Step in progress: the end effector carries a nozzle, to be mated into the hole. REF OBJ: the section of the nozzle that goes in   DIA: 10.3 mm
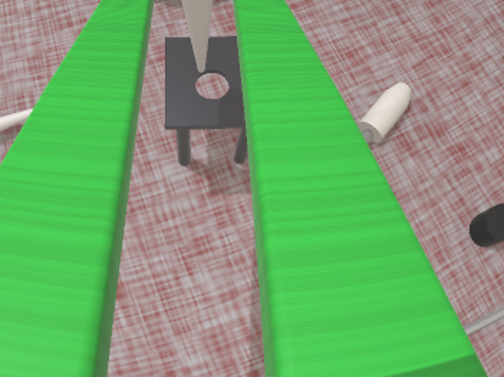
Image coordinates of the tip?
(201, 69)

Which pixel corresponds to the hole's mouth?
(212, 84)

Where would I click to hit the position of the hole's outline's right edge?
(229, 84)

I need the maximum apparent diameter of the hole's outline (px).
34 px

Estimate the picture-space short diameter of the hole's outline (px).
30 px

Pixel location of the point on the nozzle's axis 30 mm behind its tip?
(198, 15)

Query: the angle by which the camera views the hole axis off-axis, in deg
26 degrees

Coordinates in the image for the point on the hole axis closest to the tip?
(213, 72)

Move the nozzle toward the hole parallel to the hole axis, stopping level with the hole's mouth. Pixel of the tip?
(201, 81)

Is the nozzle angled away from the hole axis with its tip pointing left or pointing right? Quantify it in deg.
right, 2 degrees

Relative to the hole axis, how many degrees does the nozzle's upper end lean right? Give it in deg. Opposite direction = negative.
-2

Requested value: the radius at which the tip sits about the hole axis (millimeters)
3.7 mm
